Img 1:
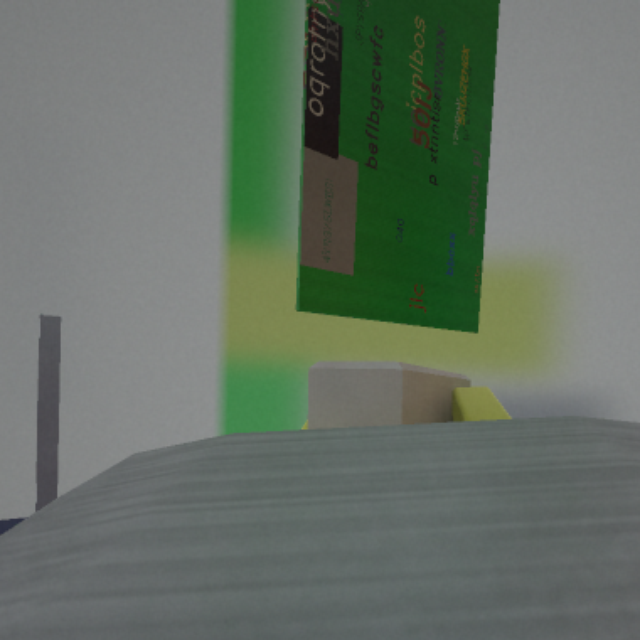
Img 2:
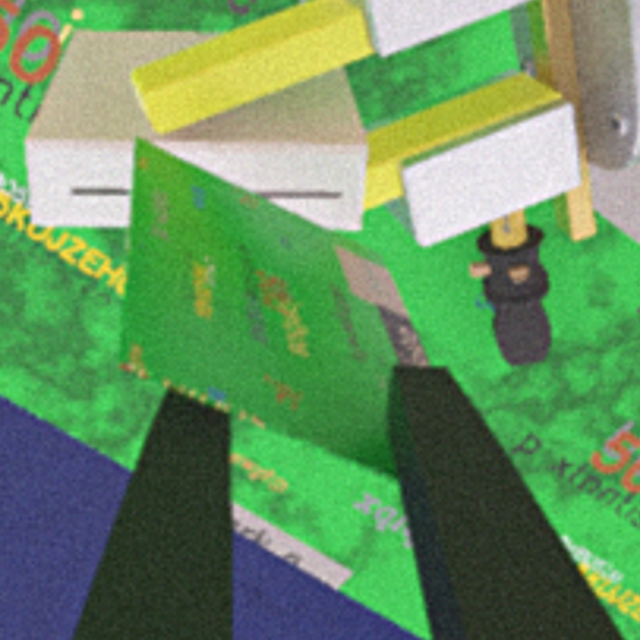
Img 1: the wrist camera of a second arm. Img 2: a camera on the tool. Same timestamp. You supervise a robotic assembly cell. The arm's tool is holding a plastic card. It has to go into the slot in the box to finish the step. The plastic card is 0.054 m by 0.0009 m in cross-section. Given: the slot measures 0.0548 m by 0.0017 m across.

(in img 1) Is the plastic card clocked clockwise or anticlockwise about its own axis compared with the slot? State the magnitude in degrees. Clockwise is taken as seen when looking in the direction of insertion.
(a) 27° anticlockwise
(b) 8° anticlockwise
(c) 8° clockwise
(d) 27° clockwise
d
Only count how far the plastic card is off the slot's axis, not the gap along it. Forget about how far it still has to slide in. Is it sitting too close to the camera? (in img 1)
Yes
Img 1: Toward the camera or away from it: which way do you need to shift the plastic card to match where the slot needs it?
Away
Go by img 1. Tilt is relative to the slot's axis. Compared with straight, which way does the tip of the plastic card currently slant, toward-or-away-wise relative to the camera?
Away from the camera
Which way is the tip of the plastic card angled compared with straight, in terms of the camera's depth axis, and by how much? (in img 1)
Away from the camera, 4°
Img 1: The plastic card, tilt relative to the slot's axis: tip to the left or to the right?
Left
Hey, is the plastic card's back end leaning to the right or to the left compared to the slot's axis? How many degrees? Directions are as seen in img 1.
Right, 2°
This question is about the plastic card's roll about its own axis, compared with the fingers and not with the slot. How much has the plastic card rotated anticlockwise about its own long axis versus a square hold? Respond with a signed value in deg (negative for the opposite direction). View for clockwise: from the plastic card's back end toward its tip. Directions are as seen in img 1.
-27
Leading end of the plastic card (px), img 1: [403, 324]
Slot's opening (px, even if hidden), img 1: [403, 369]
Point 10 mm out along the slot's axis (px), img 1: [404, 327]
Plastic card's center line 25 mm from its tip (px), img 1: [409, 206]
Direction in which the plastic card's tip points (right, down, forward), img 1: [-0.06, 0.99, 0.09]
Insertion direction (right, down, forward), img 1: [-0.03, 1.00, 0.03]
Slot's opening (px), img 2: [206, 193]
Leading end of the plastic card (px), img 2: [261, 198]
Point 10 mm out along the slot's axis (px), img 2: [205, 213]
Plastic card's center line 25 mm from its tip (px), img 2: [273, 250]
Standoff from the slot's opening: 9.4 mm
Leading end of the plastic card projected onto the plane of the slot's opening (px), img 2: [260, 179]
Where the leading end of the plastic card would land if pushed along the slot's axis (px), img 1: [401, 367]
